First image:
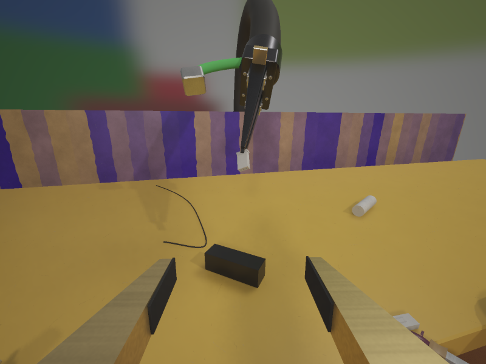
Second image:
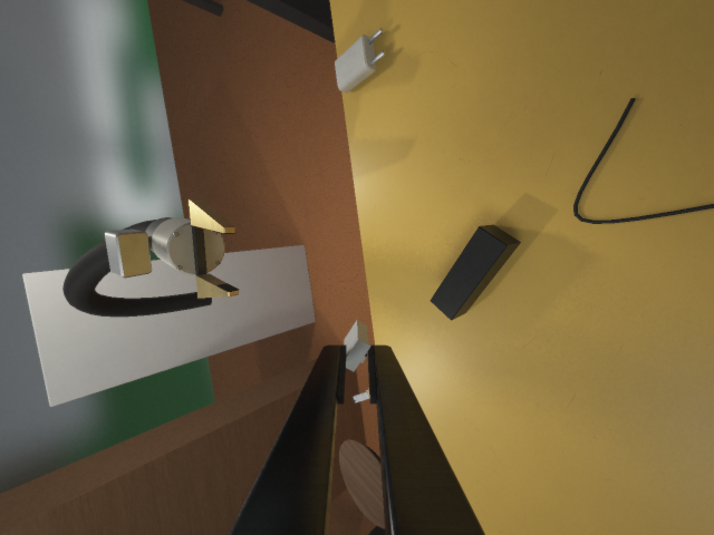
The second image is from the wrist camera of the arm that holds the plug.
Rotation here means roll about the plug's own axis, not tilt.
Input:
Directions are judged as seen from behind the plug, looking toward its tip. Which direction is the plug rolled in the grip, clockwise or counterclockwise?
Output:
Clockwise
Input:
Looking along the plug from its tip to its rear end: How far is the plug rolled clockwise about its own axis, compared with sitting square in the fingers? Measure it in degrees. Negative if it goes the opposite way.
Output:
-31.3
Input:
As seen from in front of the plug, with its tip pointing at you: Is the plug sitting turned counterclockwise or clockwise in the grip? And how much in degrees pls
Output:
31.3 degrees counterclockwise
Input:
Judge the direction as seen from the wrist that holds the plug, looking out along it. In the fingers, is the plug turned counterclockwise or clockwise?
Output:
Clockwise
